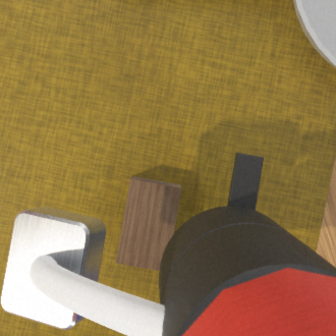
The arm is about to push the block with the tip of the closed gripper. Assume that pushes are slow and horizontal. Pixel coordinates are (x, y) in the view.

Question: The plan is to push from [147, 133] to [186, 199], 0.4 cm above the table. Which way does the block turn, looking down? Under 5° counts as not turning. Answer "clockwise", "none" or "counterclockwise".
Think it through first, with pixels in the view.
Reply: In the view, it goes mostly down.
The center of mass is at [148, 222].
The push's line passes right of the center of mass.
Pushing down, right of the center of mass, turns it clockwise.
Answer: clockwise
